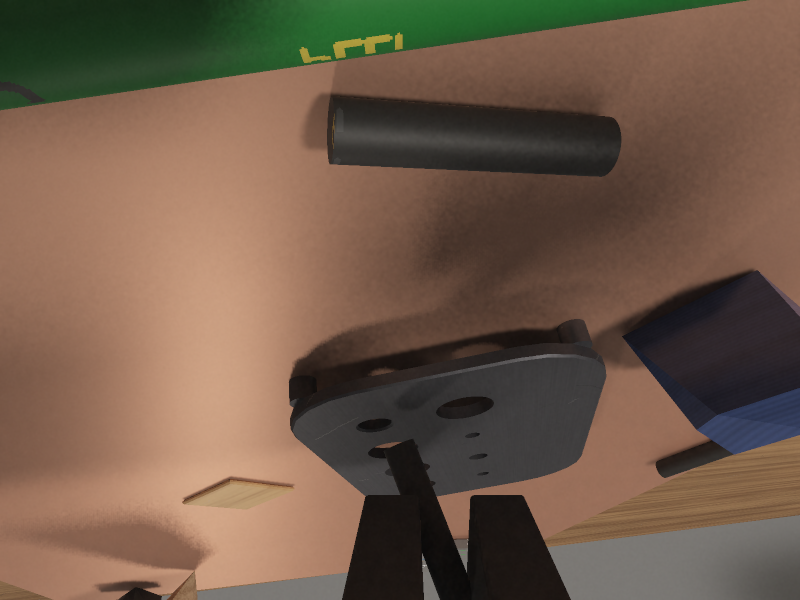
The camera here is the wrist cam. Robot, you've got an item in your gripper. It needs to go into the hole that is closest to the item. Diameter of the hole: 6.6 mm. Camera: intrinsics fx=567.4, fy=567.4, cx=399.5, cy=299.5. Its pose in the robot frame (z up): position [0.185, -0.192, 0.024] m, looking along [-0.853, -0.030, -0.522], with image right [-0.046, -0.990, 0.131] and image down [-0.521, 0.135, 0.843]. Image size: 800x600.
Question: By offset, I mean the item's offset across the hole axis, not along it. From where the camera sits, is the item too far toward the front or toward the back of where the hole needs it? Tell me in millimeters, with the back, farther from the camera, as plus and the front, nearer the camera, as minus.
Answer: -2 mm
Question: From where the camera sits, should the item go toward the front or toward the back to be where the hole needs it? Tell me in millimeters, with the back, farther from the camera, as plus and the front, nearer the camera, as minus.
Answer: +2 mm
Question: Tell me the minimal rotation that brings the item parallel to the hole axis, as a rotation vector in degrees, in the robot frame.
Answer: [-14, 13, 0]
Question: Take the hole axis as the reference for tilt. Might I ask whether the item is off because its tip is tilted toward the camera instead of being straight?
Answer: Yes
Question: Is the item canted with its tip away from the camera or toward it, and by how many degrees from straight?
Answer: Tip toward the camera, 13°
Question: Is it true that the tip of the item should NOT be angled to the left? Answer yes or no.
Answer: yes
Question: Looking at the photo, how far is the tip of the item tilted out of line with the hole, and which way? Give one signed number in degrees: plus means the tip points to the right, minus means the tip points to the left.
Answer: -14°
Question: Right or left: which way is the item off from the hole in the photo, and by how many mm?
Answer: Right, 4 mm
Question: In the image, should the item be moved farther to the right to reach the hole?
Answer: No
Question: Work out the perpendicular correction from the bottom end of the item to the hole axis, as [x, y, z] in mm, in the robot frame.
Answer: [-1.7, 4.0, 0.0]
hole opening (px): x=375, y=425
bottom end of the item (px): x=398, y=444
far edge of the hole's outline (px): x=376, y=431
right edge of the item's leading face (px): x=413, y=438
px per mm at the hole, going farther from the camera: 1.8
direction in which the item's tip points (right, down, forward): [-0.37, -0.88, 0.30]
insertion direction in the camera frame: [-0.13, -0.84, 0.52]
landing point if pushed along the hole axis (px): x=395, y=419
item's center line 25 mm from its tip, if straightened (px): x=418, y=594
